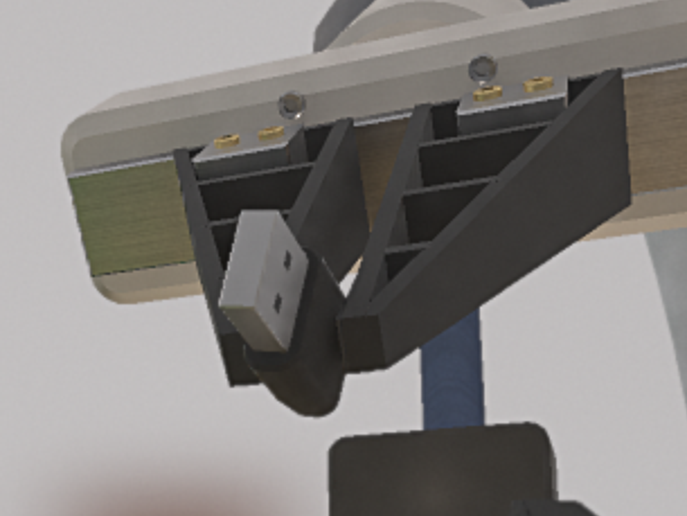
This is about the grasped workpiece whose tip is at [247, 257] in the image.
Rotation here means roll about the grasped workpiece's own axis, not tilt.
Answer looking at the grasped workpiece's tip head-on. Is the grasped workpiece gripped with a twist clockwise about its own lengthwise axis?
Yes
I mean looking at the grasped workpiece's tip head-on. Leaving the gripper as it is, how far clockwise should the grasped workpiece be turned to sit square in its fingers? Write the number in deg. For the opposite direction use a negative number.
-12
